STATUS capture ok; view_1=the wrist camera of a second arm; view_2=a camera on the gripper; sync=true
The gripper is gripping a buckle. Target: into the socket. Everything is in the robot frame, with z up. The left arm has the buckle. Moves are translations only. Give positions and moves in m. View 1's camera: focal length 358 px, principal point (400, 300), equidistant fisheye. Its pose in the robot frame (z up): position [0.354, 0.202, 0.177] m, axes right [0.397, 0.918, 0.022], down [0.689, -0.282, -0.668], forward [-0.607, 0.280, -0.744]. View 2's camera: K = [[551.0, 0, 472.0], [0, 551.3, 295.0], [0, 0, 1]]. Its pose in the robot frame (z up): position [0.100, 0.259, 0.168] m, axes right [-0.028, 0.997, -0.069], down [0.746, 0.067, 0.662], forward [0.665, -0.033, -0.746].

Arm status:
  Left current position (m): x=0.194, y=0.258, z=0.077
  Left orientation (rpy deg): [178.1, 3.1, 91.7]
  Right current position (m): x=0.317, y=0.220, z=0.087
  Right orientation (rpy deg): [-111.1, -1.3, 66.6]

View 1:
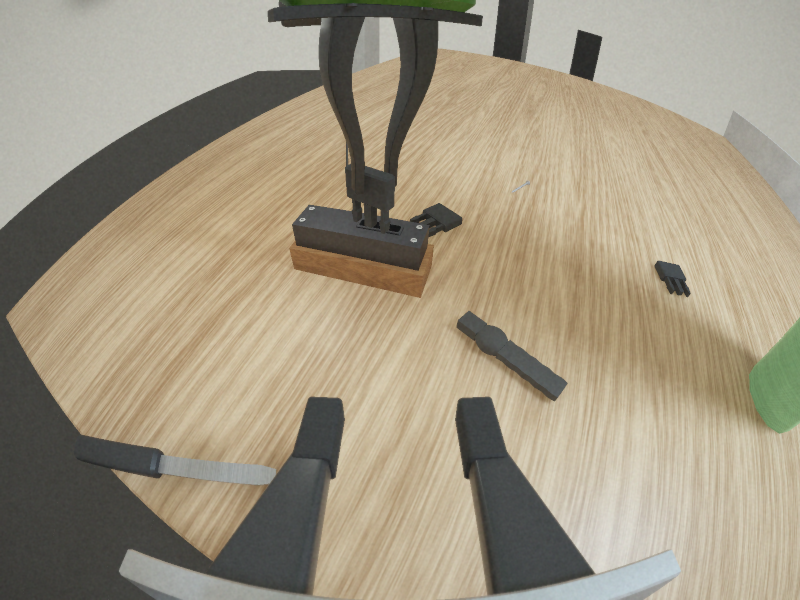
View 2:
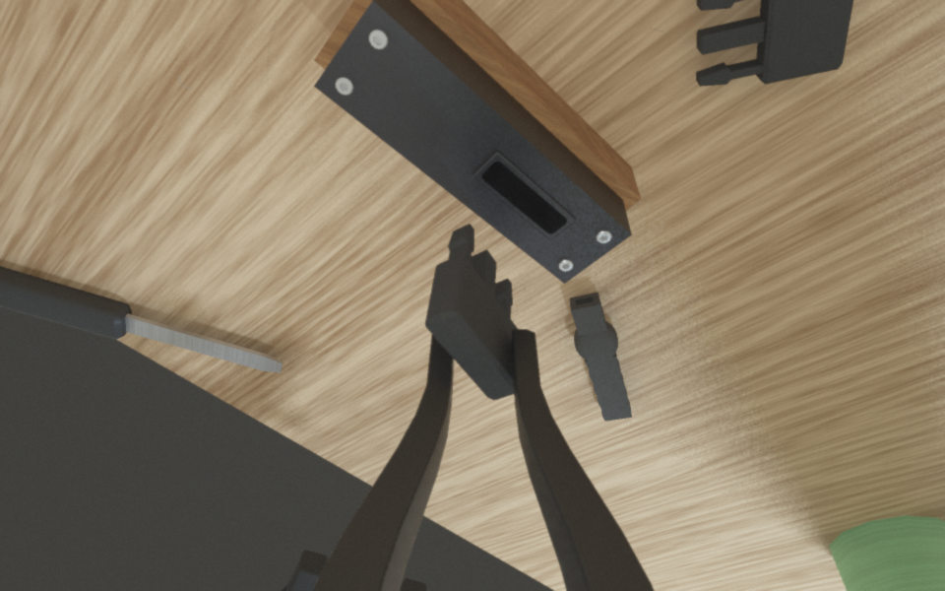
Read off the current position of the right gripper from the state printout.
x=0.317, y=0.220, z=0.087
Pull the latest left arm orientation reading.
[178.1, 3.1, 91.7]
